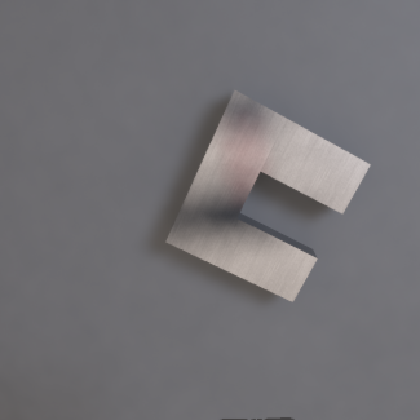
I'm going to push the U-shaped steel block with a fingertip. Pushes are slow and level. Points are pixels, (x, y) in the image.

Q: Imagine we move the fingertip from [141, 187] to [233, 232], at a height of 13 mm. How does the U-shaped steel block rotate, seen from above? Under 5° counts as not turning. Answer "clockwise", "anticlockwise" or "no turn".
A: anticlockwise
